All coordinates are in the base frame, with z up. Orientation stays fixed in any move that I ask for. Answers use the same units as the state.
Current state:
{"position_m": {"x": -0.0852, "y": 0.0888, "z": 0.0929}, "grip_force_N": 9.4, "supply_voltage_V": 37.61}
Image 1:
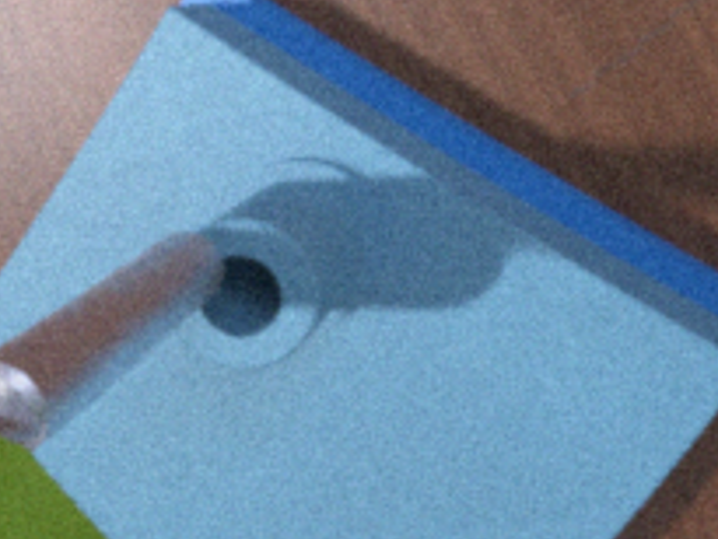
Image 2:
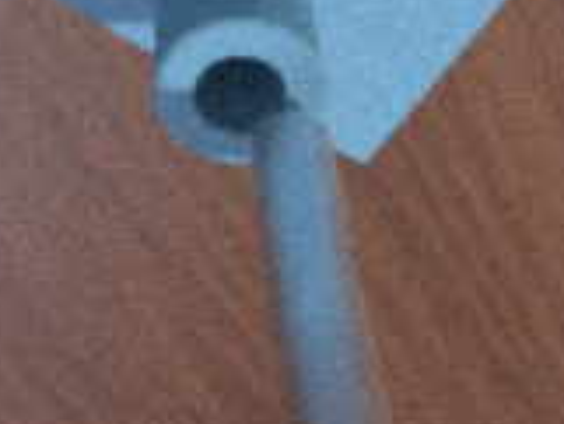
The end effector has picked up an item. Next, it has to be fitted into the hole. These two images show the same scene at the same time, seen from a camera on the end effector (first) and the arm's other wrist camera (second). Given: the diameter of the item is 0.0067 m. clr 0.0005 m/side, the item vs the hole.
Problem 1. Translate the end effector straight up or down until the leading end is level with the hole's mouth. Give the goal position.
{"x": -0.0852, "y": 0.0888, "z": 0.0909}

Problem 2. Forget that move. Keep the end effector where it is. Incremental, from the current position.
{"x": 0.0000, "y": 0.0000, "z": 0.0000}
